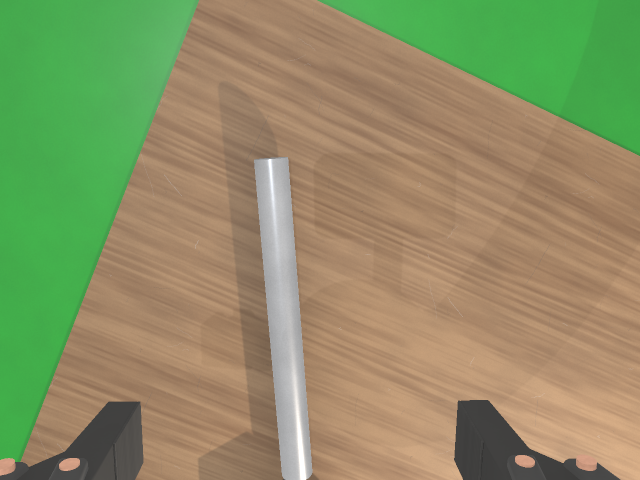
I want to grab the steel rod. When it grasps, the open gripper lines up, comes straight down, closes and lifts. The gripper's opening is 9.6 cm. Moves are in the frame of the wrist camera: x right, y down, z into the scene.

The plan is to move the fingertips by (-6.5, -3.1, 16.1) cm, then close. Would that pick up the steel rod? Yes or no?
No

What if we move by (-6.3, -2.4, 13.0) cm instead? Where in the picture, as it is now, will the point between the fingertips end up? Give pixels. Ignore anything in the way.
(191, 303)

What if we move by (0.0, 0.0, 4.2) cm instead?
(304, 393)

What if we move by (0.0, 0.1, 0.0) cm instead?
(300, 435)
